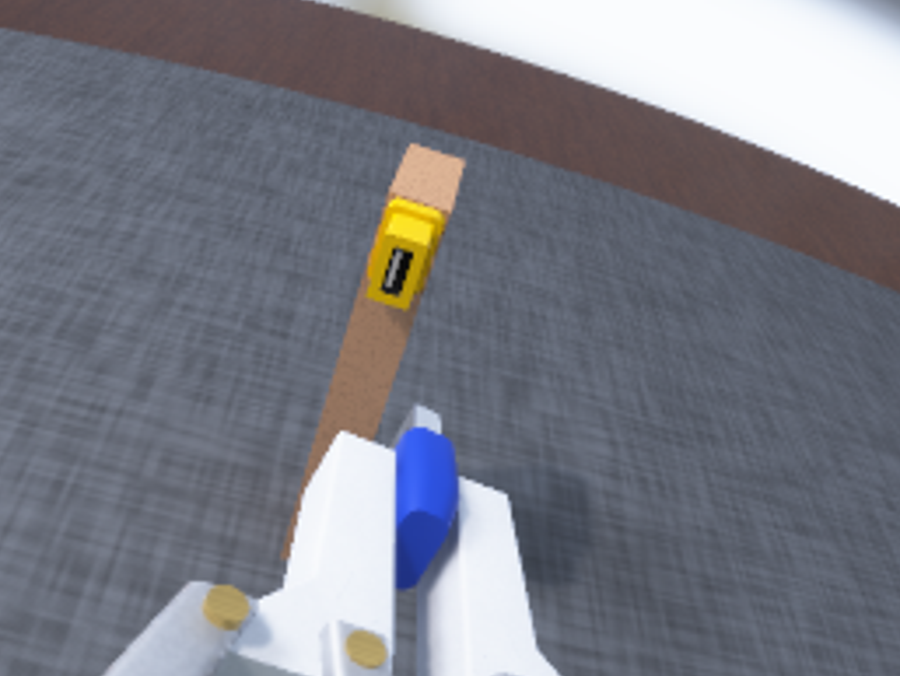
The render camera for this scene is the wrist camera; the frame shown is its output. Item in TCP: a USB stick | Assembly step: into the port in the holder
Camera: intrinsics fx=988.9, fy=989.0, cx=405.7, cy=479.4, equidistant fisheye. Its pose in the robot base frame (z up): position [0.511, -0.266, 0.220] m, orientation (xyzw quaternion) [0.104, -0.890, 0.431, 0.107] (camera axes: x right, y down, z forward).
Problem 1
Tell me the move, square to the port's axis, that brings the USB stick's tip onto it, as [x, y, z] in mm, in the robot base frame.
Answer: [10.4, -0.5, -15.8]
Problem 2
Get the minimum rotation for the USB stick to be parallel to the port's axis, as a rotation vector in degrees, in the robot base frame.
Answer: [-11, 0, -5]
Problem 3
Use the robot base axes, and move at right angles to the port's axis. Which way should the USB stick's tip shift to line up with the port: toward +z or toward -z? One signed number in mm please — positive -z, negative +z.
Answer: 15.8
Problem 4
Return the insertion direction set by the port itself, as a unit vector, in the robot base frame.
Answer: [-0.04, -1.00, 0.00]
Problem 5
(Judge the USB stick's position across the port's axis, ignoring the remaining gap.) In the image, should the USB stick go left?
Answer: Yes
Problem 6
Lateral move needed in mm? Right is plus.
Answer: -11.0 mm
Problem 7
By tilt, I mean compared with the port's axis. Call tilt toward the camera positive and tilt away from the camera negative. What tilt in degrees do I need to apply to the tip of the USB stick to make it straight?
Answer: +11°
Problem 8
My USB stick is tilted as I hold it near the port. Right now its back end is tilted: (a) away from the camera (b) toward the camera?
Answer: b
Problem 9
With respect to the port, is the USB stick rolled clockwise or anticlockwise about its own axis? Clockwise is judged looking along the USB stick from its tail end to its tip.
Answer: Clockwise
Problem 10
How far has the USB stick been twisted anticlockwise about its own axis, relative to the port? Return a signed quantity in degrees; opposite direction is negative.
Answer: -10
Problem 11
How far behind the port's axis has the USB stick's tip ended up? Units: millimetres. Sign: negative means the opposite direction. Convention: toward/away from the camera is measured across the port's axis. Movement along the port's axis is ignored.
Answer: -15.4
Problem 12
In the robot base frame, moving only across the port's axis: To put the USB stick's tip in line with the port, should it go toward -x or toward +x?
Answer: +x
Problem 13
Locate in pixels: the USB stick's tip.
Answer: [409, 440]
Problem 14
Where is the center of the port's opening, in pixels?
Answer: [396, 272]
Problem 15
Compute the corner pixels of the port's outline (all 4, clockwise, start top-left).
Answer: [393, 245], [414, 252], [399, 297], [379, 291]
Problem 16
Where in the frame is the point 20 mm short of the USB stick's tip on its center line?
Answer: [410, 503]
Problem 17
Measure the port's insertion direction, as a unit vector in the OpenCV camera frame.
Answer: [0.13, -0.60, 0.79]
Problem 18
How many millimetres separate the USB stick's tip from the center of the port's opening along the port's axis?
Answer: 86.6 mm
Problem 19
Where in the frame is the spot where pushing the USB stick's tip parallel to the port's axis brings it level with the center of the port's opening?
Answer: [459, 227]
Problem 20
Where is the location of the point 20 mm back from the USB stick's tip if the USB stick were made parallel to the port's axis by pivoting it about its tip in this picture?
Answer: [390, 522]
